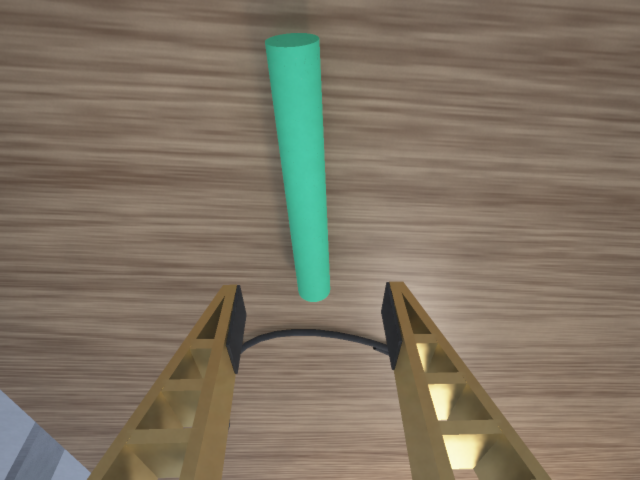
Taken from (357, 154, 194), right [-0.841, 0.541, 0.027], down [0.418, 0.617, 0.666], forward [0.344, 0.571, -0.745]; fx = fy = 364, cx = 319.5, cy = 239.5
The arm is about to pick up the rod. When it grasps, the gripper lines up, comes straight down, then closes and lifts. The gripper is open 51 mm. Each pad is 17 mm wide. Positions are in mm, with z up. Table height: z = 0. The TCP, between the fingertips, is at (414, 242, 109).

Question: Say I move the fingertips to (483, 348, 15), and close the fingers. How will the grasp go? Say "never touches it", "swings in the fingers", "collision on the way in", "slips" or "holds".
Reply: never touches it
